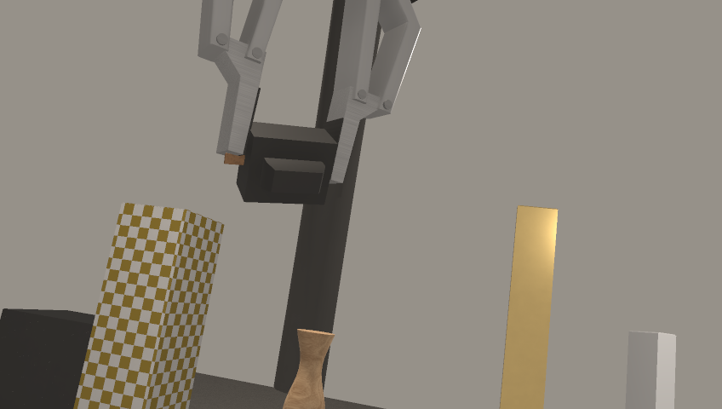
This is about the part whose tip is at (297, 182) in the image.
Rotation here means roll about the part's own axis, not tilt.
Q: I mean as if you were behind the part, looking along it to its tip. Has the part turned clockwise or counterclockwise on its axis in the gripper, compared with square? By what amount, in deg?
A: 12° clockwise
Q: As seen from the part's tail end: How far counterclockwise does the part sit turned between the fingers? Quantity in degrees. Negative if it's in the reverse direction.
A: -12
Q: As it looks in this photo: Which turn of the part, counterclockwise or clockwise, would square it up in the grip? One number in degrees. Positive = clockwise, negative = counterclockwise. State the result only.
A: 12
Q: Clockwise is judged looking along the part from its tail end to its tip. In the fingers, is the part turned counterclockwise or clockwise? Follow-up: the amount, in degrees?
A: 12° clockwise
